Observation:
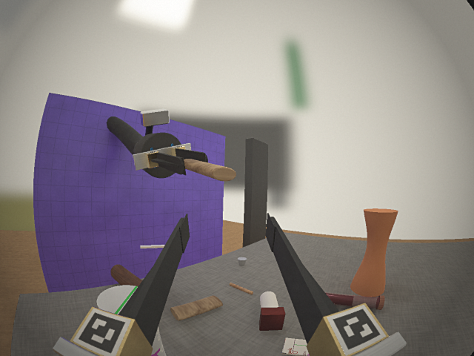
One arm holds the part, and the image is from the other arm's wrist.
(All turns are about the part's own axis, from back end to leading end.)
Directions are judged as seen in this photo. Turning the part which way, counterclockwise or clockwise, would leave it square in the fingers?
Counterclockwise
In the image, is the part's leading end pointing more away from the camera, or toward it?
Toward
